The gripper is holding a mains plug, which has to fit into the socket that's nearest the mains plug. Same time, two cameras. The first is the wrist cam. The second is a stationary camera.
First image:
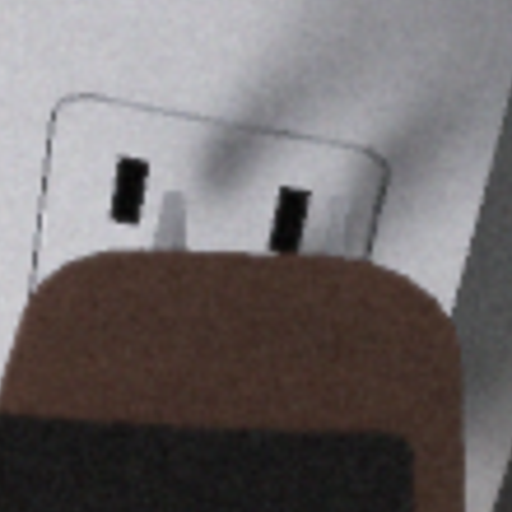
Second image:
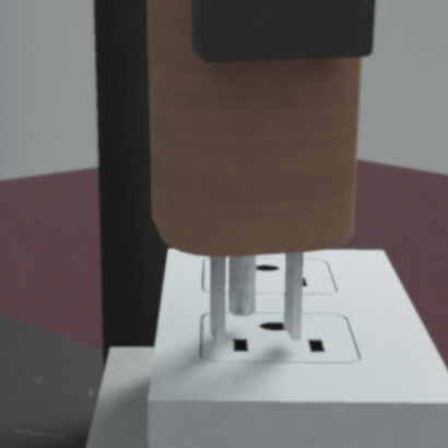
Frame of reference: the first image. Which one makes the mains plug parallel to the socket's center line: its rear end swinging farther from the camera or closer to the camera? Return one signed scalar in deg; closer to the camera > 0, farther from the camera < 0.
-6
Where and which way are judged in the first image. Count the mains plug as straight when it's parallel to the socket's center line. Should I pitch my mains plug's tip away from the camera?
No.
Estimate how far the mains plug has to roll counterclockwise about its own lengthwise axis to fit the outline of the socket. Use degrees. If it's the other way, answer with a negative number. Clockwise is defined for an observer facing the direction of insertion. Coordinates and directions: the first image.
-10
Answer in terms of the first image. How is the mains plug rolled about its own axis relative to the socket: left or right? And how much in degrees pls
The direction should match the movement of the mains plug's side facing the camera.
10° left
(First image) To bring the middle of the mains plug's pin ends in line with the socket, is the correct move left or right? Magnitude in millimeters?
4.9 mm left
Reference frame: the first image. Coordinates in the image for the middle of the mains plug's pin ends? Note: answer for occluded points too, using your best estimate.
[260, 273]
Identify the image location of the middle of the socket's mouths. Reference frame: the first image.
[200, 252]
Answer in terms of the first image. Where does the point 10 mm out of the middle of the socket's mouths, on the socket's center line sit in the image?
[184, 332]
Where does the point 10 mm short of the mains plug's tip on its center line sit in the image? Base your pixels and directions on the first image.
[250, 347]
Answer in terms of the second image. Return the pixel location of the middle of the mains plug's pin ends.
[248, 325]
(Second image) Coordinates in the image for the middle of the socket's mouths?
[277, 336]
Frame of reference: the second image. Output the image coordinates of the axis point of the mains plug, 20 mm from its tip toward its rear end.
[250, 212]
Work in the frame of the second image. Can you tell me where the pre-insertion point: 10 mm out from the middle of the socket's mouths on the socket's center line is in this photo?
[278, 279]
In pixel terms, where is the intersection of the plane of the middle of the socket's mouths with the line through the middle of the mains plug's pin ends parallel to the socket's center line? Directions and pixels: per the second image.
[248, 337]
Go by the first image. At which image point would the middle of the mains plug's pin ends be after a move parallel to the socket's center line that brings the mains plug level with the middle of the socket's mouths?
[262, 257]
